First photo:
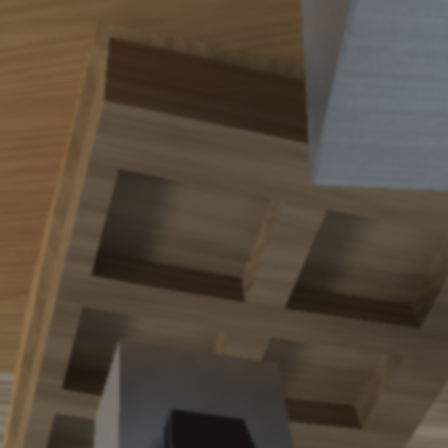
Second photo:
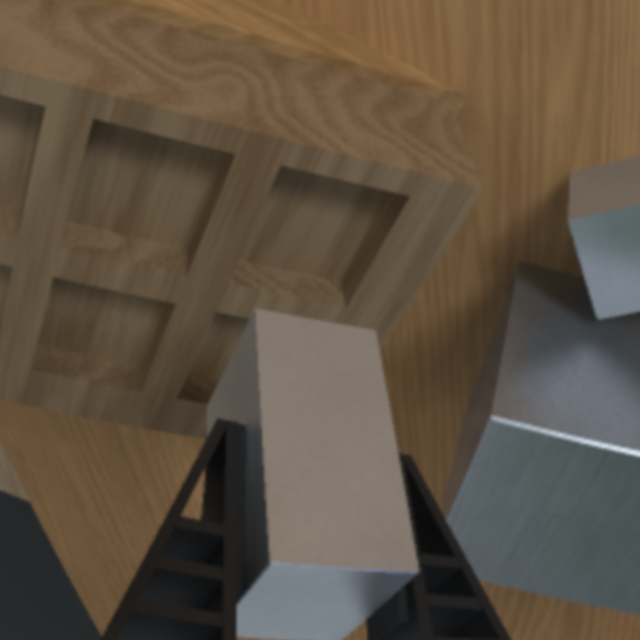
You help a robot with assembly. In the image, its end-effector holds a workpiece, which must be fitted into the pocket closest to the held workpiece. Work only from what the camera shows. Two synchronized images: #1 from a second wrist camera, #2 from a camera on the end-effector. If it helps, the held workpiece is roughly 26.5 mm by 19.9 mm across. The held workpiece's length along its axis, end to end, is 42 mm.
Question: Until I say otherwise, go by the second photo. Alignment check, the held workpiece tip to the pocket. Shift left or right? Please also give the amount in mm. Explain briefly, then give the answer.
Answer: Tip at (287, 369), pocket at (315, 242)
Gap along the axis ≈ 32.8 mm
Pushed straight in, it lands at (276, 234)
Its miss has a component of 38.1 px left
Scale that way ≈ 5.19 px/mm
Offset = 38.1 / 5.19 = 7.3 mm
Answer: 7.3 mm right
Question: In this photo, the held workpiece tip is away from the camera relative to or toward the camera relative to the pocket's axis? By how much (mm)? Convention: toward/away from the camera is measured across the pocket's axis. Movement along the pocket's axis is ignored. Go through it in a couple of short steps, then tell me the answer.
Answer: The second photo: tip at (287, 369), pocket at (315, 242)
The first photo: tip at (184, 391), pocket at (186, 240)
Let g be the gap along the axis, d the offset away from the second photo's camera, and s the offset to the right in the second photo
s ≈ -7.3 mm
In the second photo it looks 20.3 mm out along the axis: 0.69 g + 0.72 d + 0.02 s = 20.3
In the first photo it looks -2.5 mm across the axis (right is positive): 1.0 d - 0.1 s = -2.5
Solving: g = 33.0 mm, d = -3.2 mm
Answer: 3.2 mm toward
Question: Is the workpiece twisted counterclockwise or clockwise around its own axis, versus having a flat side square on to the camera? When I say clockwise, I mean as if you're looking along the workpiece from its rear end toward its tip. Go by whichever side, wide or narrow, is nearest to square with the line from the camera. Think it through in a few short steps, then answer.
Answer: Across its tip, its midline runs from (229, 359) to (343, 378)
Square to the camera, that would run from (227, 374) to (348, 364)
So it's rolled about 23° clockwise
Answer: Clockwise
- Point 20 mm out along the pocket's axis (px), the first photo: (191, 307)
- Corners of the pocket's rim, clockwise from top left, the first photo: (118, 168), (286, 201), (245, 302), (90, 275)
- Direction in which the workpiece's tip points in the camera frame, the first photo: [-0.04, -0.48, 0.87]
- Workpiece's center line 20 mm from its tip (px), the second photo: (296, 472)
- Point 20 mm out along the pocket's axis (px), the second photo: (325, 320)
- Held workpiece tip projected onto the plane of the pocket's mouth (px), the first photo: (176, 271)
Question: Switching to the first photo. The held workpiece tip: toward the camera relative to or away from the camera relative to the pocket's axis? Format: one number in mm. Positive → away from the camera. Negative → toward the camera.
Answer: 7.6
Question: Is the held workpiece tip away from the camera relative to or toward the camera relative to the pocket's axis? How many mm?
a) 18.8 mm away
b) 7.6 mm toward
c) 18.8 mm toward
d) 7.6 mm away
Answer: d
